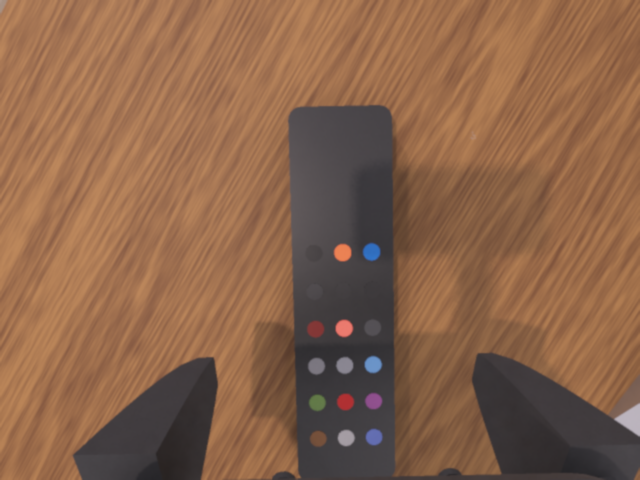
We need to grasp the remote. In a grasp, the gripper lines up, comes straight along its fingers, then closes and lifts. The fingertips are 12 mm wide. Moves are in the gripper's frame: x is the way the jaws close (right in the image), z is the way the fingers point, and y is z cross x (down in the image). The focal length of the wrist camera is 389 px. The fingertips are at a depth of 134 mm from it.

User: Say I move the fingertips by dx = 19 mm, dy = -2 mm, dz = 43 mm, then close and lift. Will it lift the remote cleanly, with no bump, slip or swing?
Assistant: Yes.
